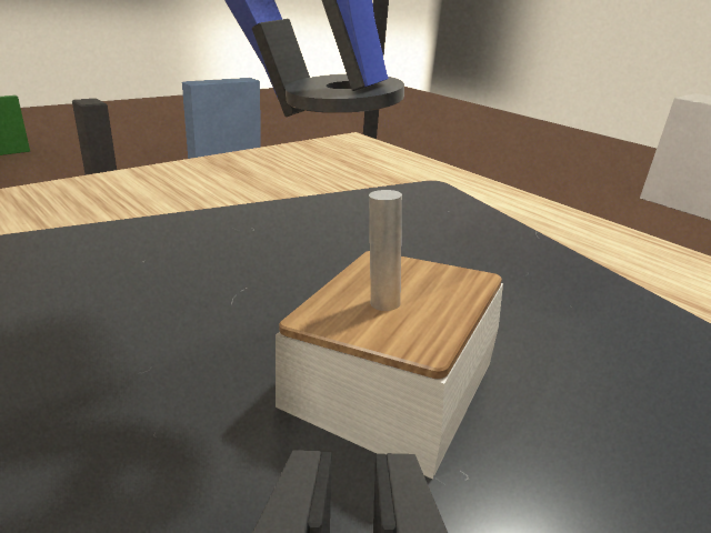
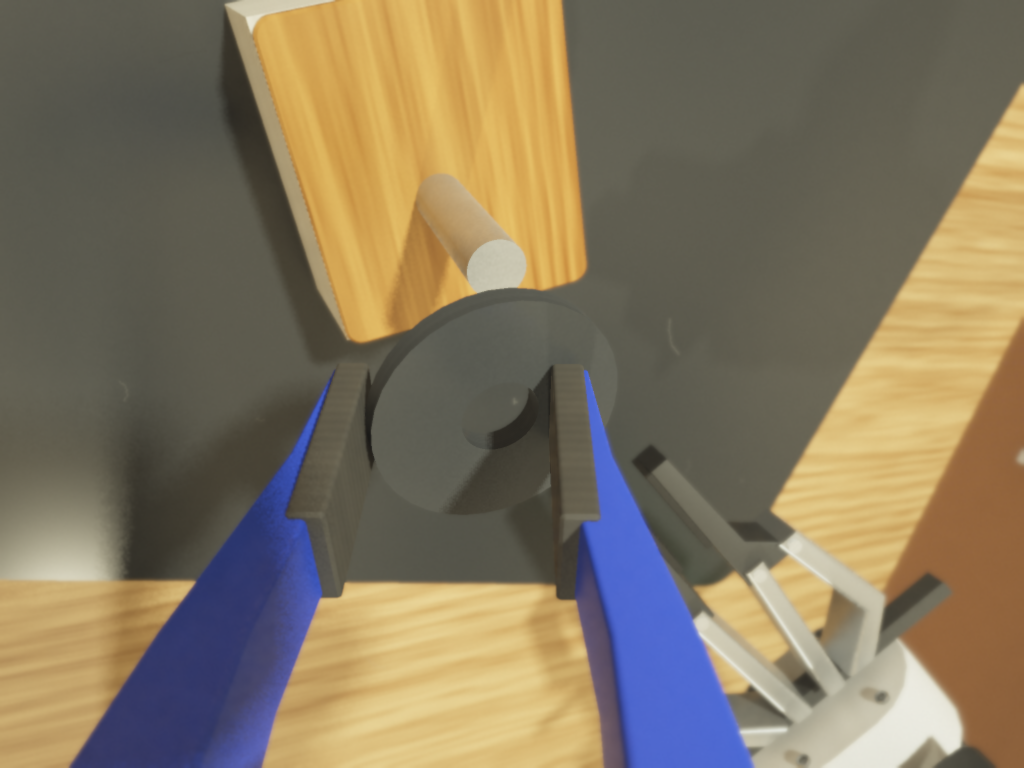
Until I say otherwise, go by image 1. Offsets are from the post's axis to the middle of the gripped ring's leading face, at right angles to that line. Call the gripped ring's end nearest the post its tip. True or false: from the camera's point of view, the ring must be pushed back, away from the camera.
False

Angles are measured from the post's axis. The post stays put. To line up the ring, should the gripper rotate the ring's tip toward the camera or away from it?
Rotate the tip 5° toward the camera.

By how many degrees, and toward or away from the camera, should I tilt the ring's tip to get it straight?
5 degrees, toward the camera.

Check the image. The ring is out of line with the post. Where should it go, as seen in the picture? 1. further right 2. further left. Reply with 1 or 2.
1
